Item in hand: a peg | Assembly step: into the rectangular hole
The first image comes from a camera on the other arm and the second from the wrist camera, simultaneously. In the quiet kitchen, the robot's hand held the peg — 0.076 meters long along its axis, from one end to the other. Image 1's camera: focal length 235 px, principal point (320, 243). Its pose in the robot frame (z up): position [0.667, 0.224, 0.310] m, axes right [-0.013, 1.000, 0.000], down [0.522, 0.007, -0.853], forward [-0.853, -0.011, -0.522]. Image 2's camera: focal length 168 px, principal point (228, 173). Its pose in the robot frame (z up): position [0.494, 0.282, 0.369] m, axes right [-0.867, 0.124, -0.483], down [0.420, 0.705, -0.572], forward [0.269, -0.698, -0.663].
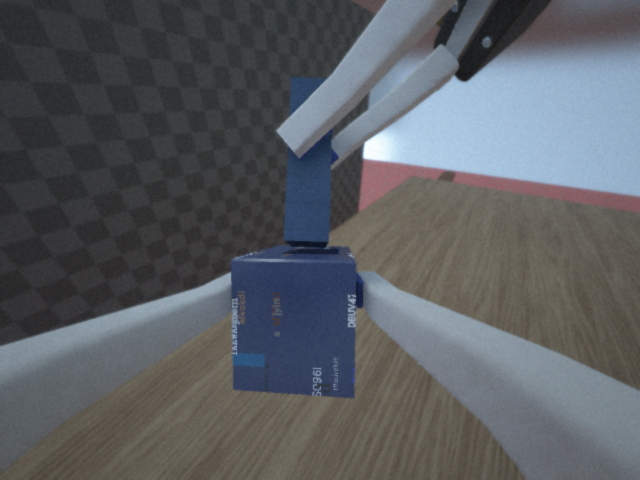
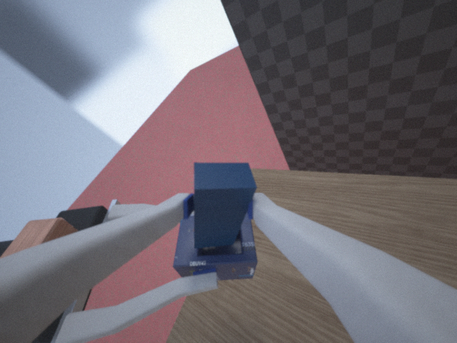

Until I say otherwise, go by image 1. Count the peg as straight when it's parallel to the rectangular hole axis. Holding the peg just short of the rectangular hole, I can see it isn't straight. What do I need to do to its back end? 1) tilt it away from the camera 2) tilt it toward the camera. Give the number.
2

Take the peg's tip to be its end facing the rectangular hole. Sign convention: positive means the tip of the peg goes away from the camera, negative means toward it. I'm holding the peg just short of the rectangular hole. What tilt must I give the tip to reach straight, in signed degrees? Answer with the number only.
9.6

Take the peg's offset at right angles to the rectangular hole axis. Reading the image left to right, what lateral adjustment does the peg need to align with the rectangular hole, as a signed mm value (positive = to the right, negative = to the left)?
+3.7 mm

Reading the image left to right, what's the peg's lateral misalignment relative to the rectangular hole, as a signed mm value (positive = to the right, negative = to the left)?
-3.7 mm

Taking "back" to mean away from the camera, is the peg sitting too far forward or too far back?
too far forward

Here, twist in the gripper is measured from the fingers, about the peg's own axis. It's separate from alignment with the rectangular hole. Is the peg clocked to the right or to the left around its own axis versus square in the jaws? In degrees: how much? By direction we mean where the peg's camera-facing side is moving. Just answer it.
Right, 9.4 degrees

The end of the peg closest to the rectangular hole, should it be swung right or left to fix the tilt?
It should be swung right.

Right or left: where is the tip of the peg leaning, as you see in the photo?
left

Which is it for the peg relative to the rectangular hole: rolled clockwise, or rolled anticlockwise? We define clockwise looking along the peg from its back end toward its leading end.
Anticlockwise
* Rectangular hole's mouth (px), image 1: (314, 250)
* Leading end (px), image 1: (307, 244)
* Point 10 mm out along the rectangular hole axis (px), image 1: (315, 231)
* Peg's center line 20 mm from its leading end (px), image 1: (309, 205)
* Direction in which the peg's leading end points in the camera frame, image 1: [-0.03, 0.99, -0.10]
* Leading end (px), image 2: (213, 235)
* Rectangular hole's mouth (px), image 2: (220, 239)
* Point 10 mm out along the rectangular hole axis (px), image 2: (219, 234)
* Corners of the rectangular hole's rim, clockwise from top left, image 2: (200, 228), (240, 225), (243, 252), (198, 255)
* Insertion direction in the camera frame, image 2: [0.02, 0.70, 0.71]
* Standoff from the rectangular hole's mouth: 3.3 mm
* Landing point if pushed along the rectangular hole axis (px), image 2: (213, 236)
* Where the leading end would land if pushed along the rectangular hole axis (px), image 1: (307, 251)

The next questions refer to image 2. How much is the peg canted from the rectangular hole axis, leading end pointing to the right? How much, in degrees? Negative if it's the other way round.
-9.5

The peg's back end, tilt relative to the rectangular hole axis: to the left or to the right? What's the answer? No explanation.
Right
